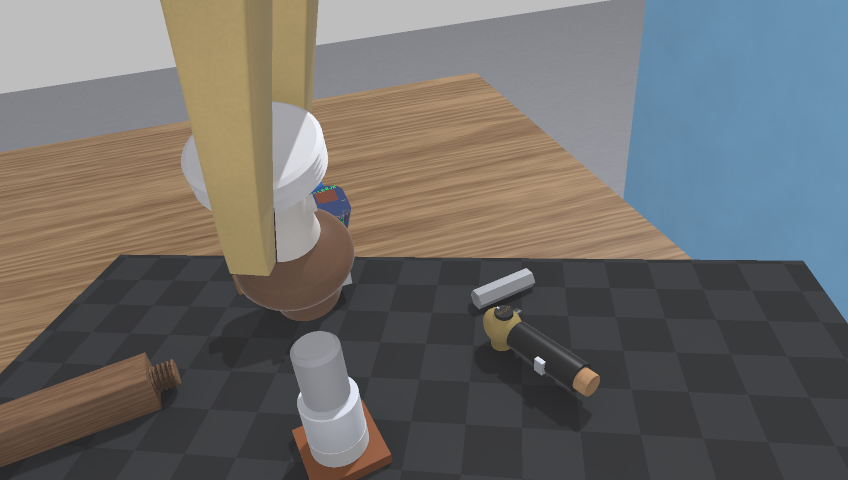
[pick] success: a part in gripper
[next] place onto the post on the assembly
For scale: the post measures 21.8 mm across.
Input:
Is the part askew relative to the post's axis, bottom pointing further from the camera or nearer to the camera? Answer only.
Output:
Further
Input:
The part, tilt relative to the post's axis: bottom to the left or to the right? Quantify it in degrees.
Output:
Right, 4°
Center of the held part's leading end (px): [308, 293]
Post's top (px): [314, 345]
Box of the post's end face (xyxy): [293, 331, 334, 360]
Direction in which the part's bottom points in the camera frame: [0.05, 0.63, 0.77]
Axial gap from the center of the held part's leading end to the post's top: 26.8 mm
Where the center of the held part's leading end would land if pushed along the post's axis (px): [320, 341]
